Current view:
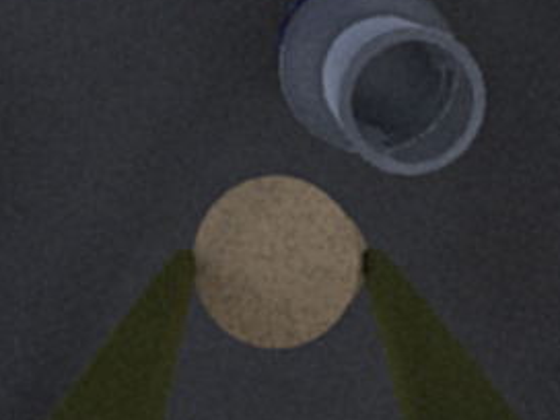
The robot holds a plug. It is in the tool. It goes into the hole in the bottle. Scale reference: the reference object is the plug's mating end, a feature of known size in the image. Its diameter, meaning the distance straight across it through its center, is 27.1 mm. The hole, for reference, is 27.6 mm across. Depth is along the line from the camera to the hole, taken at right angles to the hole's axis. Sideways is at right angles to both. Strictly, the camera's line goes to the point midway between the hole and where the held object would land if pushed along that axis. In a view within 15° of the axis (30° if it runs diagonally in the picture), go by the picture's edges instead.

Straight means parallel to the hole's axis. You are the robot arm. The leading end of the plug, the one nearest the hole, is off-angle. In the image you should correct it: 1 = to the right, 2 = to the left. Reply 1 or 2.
2
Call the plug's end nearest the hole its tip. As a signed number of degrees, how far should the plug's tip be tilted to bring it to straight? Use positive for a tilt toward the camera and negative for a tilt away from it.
+34°
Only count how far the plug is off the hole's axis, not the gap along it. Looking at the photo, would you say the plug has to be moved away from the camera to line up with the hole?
No
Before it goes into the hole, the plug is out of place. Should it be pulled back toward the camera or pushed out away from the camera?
Pulled back
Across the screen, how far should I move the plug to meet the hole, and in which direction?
35 mm to the right
